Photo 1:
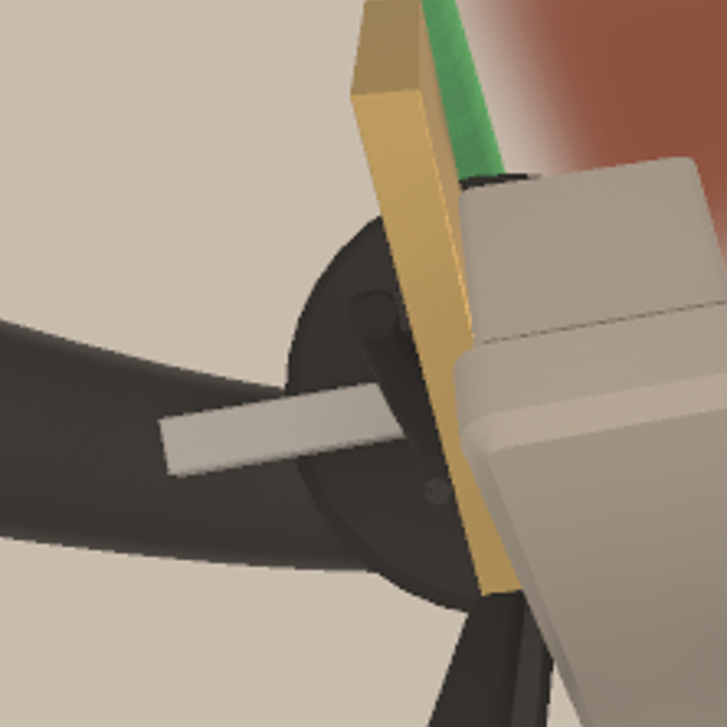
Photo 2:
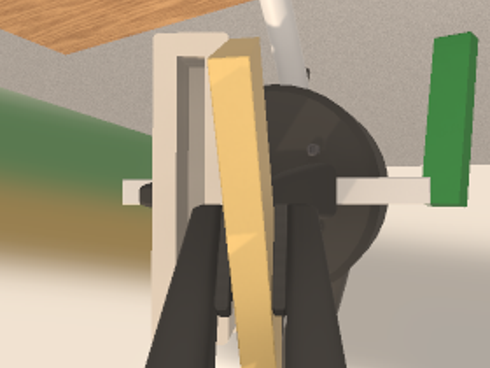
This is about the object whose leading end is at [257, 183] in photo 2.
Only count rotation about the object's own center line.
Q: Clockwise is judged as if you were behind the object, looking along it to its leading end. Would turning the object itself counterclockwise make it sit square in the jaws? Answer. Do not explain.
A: No
